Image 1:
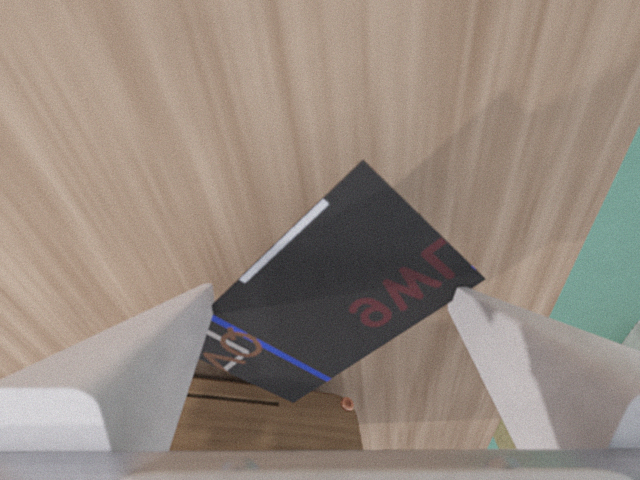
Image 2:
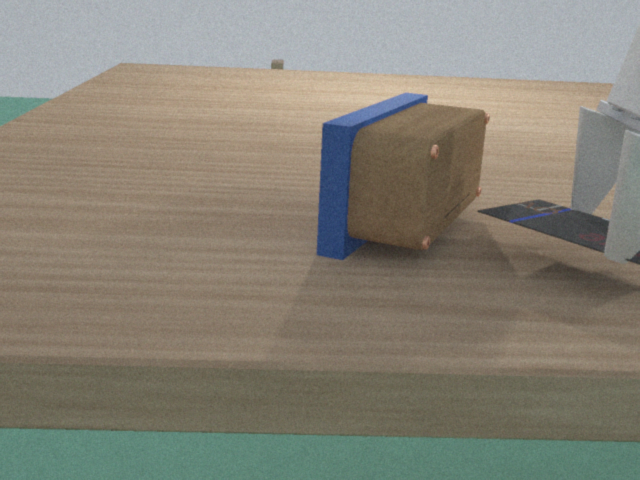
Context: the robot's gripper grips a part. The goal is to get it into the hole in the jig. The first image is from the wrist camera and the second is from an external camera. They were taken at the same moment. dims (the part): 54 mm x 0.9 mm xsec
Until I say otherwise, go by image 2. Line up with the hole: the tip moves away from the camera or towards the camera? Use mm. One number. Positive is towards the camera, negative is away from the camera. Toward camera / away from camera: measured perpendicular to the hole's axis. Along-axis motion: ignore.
-5.6
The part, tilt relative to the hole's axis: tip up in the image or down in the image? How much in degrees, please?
up, 7°
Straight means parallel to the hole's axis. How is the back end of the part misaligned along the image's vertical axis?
Tilted down
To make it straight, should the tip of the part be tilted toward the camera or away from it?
The tip should be tilted 24° toward the camera.
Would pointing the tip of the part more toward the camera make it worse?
No
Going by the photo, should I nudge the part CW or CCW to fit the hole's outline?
Nudge it 3° CCW.
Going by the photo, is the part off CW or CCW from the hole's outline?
It's off 3° CW.
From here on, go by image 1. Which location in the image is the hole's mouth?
[216, 397]
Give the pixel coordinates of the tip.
[237, 376]
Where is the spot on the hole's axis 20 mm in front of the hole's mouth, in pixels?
[224, 371]
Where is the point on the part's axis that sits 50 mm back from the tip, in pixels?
[334, 301]
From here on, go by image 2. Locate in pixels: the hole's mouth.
[457, 206]
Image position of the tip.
[509, 205]
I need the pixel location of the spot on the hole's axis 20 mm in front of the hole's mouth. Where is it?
[494, 211]
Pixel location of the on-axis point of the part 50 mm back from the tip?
[596, 232]
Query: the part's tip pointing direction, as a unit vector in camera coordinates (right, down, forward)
[-0.66, -0.29, 0.70]
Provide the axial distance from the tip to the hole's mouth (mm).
27.8 mm
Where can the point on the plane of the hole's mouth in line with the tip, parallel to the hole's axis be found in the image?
[456, 197]
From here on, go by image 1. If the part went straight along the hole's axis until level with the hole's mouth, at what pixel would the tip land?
[224, 412]
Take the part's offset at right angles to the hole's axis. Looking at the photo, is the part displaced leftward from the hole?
No
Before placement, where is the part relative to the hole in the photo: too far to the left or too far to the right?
It's too far to the right.
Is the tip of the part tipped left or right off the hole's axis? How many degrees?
left, 24°
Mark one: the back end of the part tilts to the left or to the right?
right
